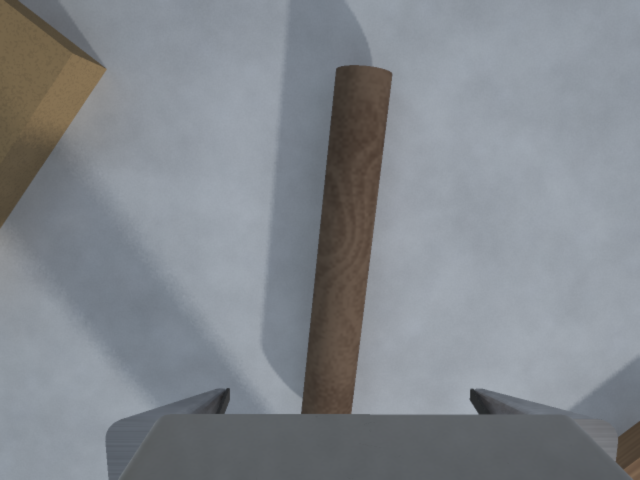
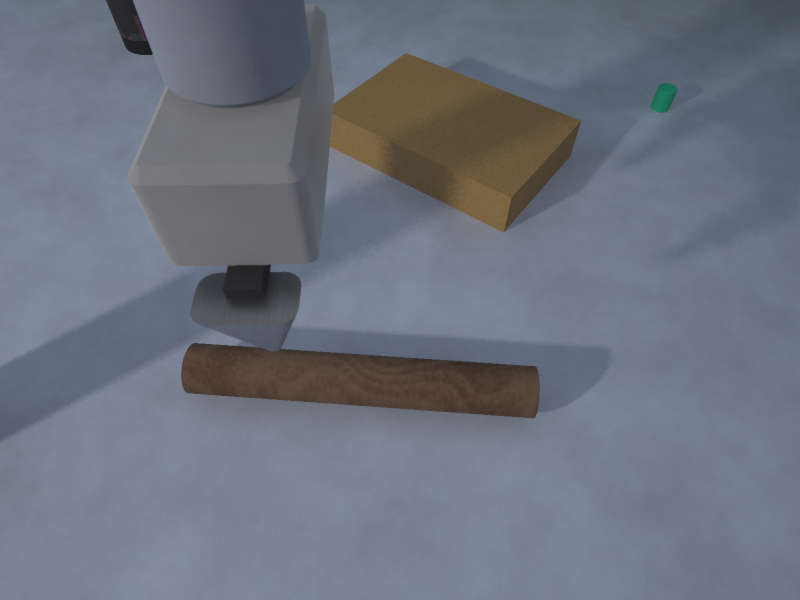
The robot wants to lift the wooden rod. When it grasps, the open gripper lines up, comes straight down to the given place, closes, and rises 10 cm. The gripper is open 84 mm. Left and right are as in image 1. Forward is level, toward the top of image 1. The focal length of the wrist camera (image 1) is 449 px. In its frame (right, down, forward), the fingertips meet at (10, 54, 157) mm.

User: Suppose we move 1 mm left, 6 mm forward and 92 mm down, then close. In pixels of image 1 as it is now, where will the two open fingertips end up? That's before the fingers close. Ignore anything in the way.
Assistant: (261, 301) and (413, 301)

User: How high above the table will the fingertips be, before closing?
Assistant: 28 mm

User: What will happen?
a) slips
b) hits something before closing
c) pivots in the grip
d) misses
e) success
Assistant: a

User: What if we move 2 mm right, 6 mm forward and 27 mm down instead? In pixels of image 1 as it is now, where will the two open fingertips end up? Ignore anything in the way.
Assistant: (246, 347) and (453, 347)

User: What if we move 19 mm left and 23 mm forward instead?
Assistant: (171, 330) and (417, 330)

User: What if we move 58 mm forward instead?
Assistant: (224, 229) and (479, 229)

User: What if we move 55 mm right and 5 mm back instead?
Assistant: (386, 407) and (625, 407)

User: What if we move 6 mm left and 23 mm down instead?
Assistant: (227, 365) and (437, 365)

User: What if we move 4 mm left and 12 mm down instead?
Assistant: (225, 377) and (448, 378)
